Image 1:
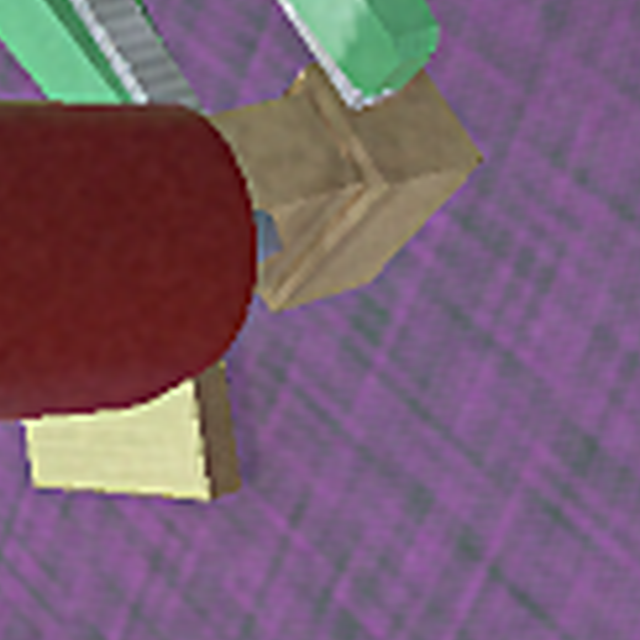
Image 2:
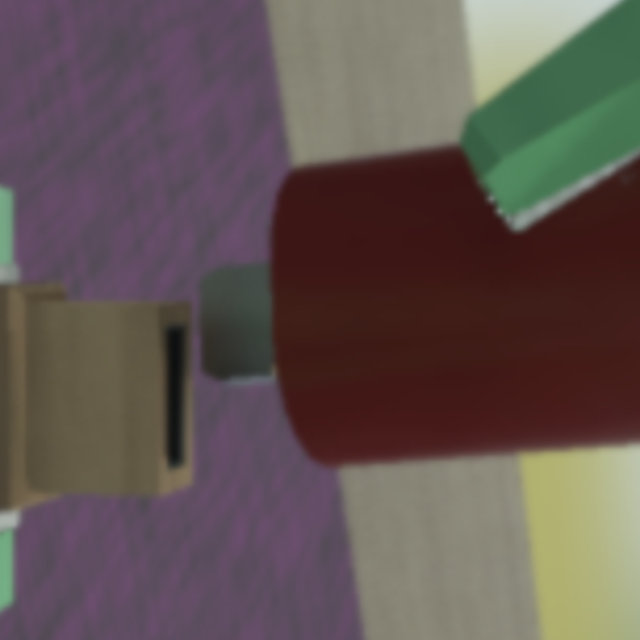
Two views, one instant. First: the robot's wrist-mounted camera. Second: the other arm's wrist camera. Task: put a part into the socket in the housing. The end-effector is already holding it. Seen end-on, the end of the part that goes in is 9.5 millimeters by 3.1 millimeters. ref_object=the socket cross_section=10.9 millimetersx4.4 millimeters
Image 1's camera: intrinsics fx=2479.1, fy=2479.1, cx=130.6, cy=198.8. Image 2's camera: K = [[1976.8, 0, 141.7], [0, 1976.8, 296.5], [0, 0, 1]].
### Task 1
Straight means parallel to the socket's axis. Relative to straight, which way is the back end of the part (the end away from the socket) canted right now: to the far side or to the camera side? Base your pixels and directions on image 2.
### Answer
Camera side

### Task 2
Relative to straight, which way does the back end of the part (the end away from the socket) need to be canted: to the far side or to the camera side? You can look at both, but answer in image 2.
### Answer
Far side

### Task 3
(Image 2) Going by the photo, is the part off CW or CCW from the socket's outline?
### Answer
It's off 11.9° CW.

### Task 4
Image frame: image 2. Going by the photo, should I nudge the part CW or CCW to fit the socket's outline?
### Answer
Nudge it 11.9° CCW.

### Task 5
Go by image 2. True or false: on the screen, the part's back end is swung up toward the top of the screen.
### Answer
True

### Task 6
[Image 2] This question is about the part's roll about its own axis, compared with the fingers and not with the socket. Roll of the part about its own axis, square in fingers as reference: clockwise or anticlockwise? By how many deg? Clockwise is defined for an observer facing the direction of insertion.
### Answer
24.2° anticlockwise

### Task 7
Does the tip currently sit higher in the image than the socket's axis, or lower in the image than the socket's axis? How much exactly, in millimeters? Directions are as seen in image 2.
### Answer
5.6 mm higher

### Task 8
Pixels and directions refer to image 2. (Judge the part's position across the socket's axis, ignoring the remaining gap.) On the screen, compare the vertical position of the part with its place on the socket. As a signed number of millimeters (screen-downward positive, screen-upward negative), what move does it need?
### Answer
+5.6 mm

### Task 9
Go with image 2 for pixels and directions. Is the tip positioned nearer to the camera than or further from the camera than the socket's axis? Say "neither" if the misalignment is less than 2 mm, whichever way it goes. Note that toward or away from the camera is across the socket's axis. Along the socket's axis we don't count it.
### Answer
further
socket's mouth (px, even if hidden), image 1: (177, 222)
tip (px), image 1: (244, 252)
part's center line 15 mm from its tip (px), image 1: (89, 259)
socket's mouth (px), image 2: (176, 396)
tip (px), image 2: (206, 328)
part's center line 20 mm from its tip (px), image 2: (431, 303)
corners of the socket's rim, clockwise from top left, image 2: (166, 330), (183, 328), (185, 460), (168, 465)
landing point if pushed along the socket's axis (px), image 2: (198, 328)
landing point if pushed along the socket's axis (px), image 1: (251, 250)

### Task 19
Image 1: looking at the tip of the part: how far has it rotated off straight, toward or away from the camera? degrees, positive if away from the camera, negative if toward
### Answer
+2.8°

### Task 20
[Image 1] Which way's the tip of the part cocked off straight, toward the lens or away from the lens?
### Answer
Away
